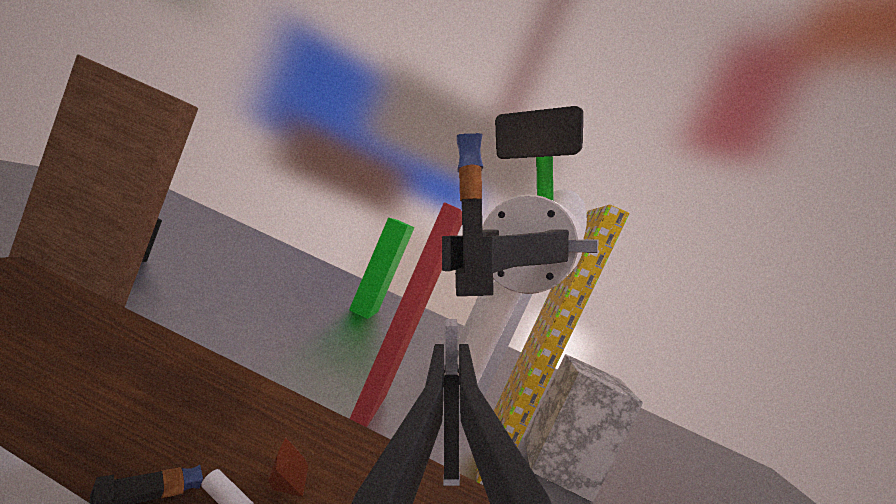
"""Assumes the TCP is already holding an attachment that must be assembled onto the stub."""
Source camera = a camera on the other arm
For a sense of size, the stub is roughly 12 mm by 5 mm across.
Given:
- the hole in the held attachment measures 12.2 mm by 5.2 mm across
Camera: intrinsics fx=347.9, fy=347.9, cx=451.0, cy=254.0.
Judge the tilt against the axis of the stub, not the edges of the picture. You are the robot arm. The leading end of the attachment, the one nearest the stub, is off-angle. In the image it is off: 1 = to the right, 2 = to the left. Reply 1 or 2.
1

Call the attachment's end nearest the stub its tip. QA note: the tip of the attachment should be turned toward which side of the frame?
Left

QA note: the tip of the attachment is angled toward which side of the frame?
Right

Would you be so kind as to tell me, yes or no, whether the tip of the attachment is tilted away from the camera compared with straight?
Yes

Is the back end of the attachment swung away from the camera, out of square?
No

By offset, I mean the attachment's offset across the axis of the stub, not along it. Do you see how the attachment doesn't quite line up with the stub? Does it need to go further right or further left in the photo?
It needs to go further left.
